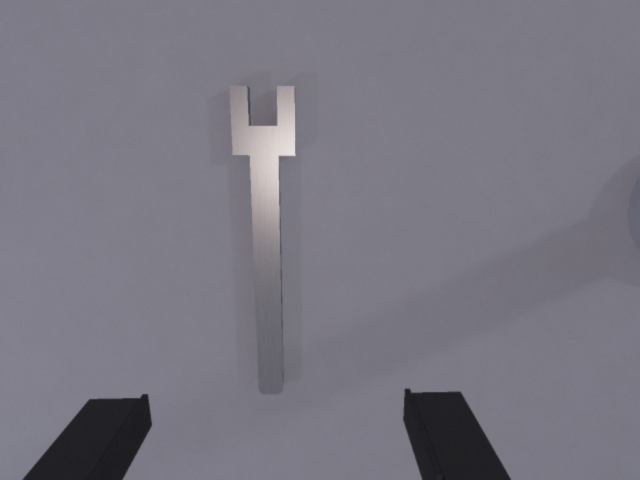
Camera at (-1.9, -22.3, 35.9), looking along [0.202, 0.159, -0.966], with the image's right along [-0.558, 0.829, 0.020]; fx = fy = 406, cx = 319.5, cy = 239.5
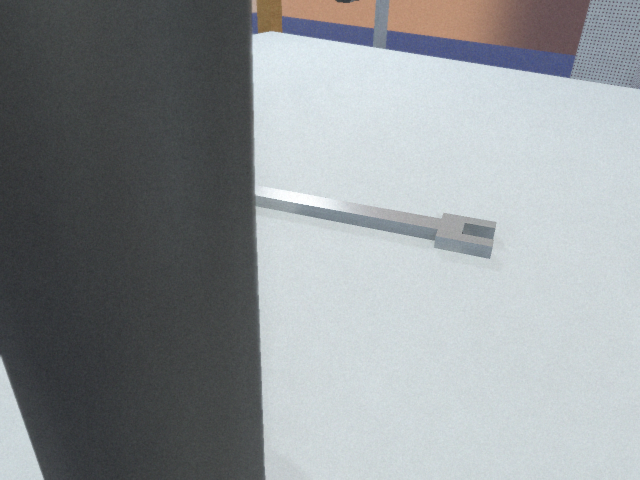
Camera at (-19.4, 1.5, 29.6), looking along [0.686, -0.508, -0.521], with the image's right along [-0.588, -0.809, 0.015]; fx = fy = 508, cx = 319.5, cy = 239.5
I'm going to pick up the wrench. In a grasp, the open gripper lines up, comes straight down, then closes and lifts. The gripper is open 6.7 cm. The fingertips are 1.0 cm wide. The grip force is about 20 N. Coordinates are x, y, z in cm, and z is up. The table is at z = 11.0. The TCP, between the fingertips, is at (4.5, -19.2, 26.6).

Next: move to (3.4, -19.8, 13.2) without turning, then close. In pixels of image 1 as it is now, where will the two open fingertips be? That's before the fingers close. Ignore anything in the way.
(238, 237) and (354, 235)

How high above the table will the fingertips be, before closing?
2.2 cm

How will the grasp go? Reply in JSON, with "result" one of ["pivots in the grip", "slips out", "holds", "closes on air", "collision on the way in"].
{"result": "closes on air"}

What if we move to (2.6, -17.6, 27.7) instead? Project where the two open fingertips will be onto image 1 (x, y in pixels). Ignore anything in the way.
(232, 413) and (516, 407)

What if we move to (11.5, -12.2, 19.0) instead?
(266, 475) and (398, 472)

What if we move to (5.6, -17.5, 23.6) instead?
(211, 399) and (403, 395)

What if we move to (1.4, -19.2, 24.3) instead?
(227, 287) and (446, 283)
